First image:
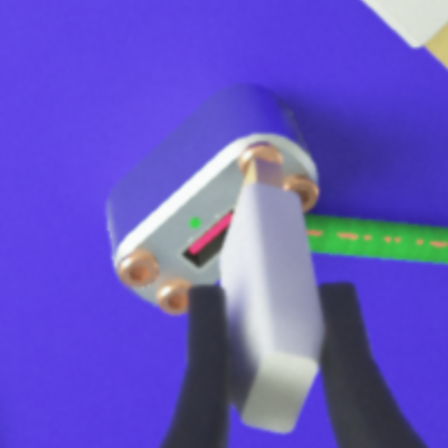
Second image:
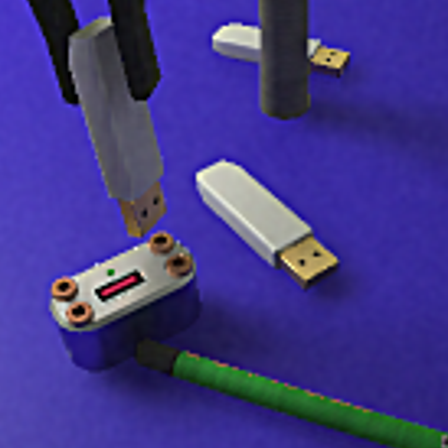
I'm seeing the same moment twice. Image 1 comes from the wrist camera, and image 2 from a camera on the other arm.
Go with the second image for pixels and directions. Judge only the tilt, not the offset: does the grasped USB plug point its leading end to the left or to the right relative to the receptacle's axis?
Right
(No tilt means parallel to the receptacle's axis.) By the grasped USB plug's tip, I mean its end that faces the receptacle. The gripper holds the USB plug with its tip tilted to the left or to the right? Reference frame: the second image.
The tip is tilted to the right.
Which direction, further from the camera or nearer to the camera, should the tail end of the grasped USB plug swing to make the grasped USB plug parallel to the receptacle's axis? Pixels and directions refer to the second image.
Nearer
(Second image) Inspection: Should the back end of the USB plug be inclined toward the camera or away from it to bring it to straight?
The back end should be inclined 10.2° toward the camera.
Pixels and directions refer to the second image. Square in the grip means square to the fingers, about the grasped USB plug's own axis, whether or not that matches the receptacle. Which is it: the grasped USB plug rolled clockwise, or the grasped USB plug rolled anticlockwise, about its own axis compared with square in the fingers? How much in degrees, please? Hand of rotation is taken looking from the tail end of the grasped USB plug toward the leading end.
17.0 degrees clockwise
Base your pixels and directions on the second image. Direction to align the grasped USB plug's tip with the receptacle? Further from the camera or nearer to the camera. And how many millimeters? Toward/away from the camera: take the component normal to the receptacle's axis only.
11.0 mm nearer
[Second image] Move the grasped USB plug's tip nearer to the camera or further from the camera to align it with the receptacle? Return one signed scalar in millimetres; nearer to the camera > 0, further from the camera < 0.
11.0
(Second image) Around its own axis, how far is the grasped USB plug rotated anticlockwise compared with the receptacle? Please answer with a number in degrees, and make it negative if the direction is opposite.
30.4
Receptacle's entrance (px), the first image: (215, 239)
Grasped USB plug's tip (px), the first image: (255, 193)
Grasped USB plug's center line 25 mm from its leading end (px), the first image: (264, 272)
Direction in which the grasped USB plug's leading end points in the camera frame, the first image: [-0.01, -0.54, 0.84]
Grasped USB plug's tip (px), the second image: (148, 223)
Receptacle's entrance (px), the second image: (119, 286)
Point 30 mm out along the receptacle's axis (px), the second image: (98, 200)
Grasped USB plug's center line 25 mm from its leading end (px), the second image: (124, 139)
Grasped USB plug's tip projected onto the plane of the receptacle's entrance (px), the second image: (152, 247)
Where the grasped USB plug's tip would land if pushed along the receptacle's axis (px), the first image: (245, 164)
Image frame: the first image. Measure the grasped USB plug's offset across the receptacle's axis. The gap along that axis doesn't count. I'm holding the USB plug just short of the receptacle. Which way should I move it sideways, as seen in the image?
Left.
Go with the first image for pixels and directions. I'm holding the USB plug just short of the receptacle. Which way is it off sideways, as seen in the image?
Right.
